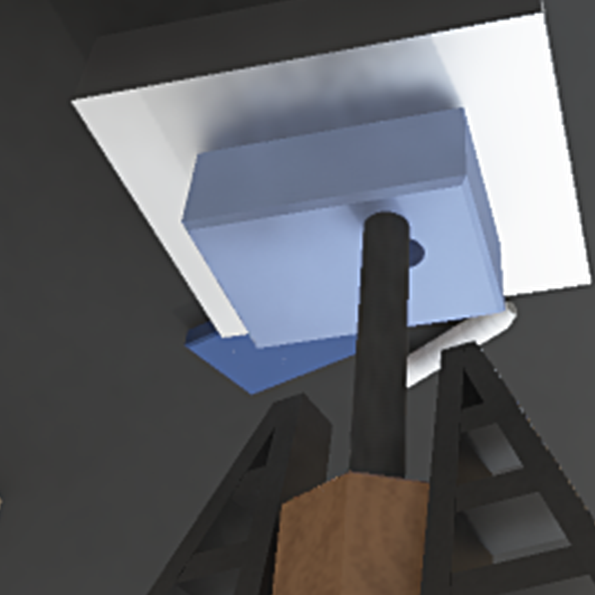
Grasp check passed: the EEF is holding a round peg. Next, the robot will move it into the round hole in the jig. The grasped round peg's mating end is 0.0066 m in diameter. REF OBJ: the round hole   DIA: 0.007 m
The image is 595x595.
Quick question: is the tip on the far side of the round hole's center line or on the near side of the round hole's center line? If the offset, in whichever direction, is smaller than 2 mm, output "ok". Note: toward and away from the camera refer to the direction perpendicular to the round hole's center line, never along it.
Near side
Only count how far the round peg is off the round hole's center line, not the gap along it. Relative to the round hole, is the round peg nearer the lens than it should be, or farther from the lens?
Nearer
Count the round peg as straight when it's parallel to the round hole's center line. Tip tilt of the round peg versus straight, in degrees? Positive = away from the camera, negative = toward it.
-2°
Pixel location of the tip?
(386, 227)
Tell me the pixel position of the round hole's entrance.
(400, 253)
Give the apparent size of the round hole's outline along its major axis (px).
48
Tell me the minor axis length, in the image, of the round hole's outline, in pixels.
32
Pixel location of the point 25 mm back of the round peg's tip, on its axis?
(380, 377)
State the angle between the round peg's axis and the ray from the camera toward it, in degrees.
48
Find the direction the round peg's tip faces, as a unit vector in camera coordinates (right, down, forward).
[-0.02, -0.75, 0.67]
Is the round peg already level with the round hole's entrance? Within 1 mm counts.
Yes
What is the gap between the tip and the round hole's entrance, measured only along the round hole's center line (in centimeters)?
0.02
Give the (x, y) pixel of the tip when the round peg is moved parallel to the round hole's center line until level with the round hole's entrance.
(386, 226)
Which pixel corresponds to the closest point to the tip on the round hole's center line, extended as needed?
(400, 254)
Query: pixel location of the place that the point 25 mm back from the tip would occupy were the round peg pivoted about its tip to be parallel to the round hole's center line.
(380, 373)
